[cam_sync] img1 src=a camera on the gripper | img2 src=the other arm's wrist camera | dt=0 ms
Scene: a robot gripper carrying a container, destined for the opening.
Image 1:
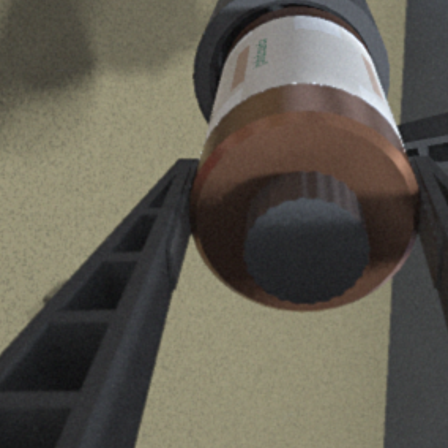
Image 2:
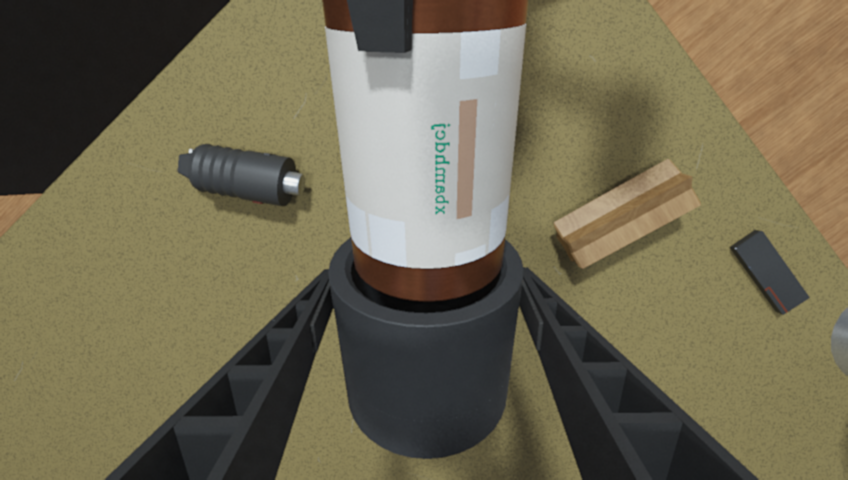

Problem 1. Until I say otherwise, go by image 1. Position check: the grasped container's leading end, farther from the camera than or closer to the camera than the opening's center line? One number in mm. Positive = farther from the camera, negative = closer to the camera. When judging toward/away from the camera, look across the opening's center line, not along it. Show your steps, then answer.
Image 1: leading end at [298, 78], opening at [291, 80]
Image 2: leading end at [428, 257], opening at [425, 260]
Let g be the gap along the axis, d the offset away from image 1's camera, and s the offset to the right in image 1
s ≈ 2.5 mm
In image 1 it looks -0.7 mm out along the axis: 0.34 g + 0.94 d - 0.01 s = -0.7
In image 2 it looks 0.9 mm out along the axis: 0.83 g + 0.17 d - 0.53 s = 0.9
Solving: g = 3.1 mm, d = -1.8 mm
Final answer: -1.8
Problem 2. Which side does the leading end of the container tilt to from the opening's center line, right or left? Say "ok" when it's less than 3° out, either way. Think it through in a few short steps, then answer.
Leading end at [298, 78]
50 mm back along its center line: [301, 137]
If it were straight, that would be at [299, 136]
The difference has a component of 1.9 px right
At about 3.42 px/mm, that's 1.9 / 3.42 = 0.6 mm
Its back end leans asin(0.6 / 50) = 1° that way, so its leading end points left
Final answer: ok
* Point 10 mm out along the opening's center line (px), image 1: [291, 90]
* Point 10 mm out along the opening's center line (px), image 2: [425, 237]
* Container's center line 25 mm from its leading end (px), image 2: [427, 196]
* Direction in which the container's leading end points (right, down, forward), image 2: [0.02, 0.85, 0.52]
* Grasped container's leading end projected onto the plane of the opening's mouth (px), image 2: [428, 264]
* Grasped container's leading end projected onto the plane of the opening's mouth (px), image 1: [298, 75]
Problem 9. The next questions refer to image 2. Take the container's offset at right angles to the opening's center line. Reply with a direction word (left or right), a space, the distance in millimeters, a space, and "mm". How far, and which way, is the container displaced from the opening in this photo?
right 1.0 mm
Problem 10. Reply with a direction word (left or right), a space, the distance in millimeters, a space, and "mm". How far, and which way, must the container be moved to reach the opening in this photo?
left 1.0 mm
